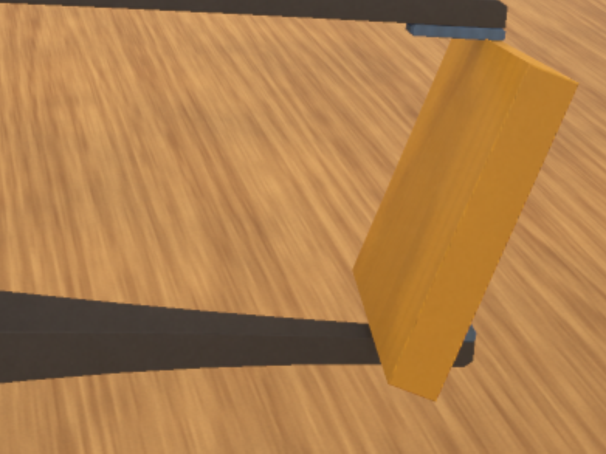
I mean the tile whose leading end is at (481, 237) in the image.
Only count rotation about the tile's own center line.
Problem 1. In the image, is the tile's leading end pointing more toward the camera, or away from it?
toward
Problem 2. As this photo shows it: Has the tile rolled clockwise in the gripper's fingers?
yes
